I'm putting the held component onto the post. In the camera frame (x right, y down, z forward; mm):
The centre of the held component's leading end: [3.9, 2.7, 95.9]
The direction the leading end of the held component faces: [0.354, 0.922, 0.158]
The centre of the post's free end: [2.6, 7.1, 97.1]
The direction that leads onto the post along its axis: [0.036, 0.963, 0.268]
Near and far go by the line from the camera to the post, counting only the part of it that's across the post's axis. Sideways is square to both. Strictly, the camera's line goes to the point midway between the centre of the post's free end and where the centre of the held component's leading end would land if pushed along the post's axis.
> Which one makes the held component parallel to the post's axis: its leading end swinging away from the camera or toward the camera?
Away

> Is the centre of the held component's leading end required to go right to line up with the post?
No

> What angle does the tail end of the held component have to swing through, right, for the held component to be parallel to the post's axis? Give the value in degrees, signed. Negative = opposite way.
+18.8
